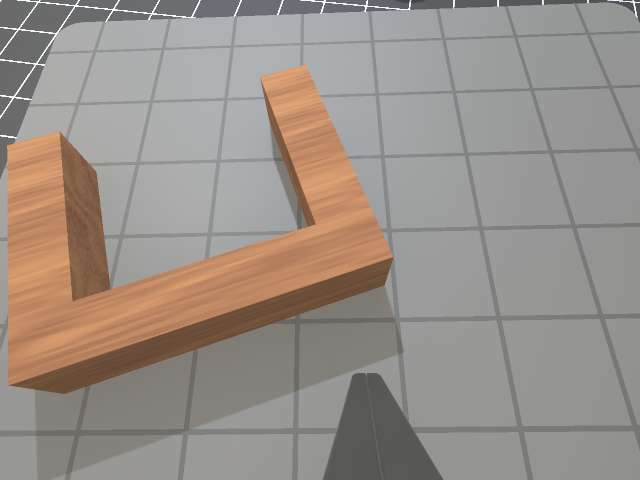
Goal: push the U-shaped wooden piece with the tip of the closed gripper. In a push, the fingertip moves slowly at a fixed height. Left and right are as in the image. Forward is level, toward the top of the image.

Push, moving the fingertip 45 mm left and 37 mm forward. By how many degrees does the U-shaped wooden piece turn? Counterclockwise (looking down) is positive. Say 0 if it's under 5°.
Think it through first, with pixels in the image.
The push goes from (366, 379) to (238, 274).
In the image, it goes mostly left.
The center of mass is at (201, 239). Projected to the push's height, it's at (204, 243).
The push's line passes through the center of mass.
Pushing left, through the center of mass, slides it with almost no turn.
Answer: 0

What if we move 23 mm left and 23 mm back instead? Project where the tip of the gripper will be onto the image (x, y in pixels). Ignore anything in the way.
(294, 457)

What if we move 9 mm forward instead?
(364, 350)

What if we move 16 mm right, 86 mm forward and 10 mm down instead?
(391, 176)

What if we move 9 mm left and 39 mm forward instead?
(336, 267)

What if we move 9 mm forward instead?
(364, 350)
